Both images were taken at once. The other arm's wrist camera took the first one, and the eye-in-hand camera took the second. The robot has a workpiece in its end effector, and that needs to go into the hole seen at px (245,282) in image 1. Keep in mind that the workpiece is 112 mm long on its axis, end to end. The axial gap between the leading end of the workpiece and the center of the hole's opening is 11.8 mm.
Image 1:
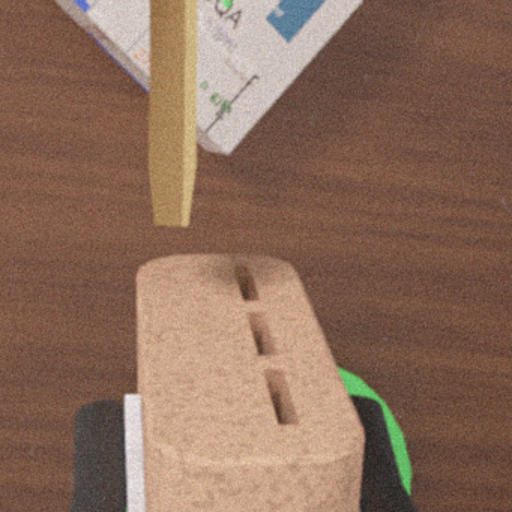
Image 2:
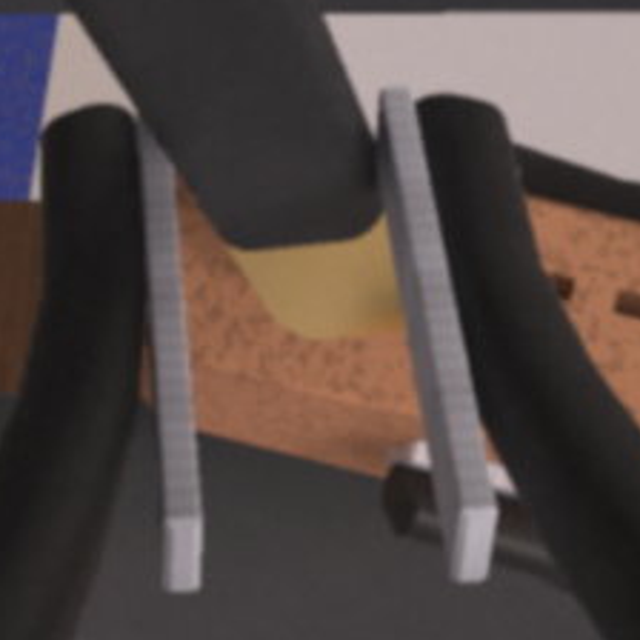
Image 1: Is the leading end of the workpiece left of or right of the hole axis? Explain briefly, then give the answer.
Tip at x=170, y=225, hole at x=245, y=282
Gap along the axis ≈ 11.8 mm
Pushed straight in, it lands at x=170, y=304
Its miss has a component of 74.5 px left
Scale that way ≈ 6.69 px/mm
Offset = 74.5 / 6.69 = 11.1 mm
=> Left

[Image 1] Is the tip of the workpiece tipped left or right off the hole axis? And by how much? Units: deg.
0°

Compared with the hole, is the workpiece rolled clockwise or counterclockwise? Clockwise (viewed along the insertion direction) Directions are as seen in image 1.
Counterclockwise

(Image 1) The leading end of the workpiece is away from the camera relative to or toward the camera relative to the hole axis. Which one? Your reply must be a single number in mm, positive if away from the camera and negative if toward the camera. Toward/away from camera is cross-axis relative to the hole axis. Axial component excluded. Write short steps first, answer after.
Image 1: tip at x=170, y=225, hole at x=245, y=282
Image 2: tip at x=370, y=330, hole at x=297, y=221
Let g be the gap along the axis, d the offset away from image 1's camera, and s the offset to the right in image 1
s ≈ -11.1 mm
In image 1 it looks 7.7 mm out along the axis: 0.94 g + 0.34 d + 0.01 s = 7.7
In image 2 it looks 9.9 mm across the axis (right is positive): -1.0 d - 0.02 s = 9.9
Solving: g = 11.8 mm, d = -9.7 mm
=> -9.7

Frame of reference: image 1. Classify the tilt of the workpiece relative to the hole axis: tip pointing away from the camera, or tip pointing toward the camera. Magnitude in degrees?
Toward, 16°

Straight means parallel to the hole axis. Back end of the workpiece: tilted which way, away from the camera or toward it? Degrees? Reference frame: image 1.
Away from the camera, 16°
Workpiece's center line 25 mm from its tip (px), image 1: x=172, y=40
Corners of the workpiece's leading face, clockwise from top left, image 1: x=155, y=224, x=160, y=224, x=187, y=226, x=182, y=226
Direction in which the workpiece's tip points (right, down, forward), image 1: [-0.01, 0.98, 0.20]
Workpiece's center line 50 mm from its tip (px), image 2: x=269, y=138
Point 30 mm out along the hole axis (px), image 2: x=328, y=136
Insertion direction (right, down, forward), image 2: [-0.02, 0.27, 0.96]
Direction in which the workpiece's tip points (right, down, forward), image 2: [0.25, 0.35, 0.90]
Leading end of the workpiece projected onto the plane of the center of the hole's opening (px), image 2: x=356, y=354

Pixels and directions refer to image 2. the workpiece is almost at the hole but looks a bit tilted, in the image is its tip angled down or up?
its tip is angled down.

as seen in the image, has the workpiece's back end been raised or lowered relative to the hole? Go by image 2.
it's been raised.
